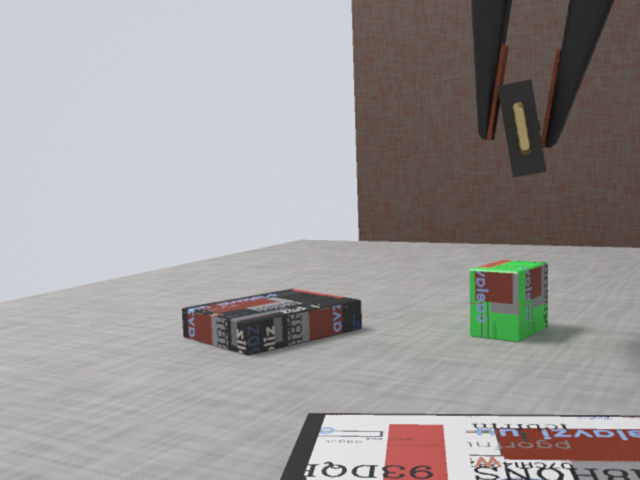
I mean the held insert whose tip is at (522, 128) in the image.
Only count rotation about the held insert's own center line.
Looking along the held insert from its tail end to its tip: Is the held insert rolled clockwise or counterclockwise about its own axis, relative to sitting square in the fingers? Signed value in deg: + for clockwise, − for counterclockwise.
18.6

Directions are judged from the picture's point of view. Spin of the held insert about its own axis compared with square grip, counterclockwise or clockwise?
Counterclockwise
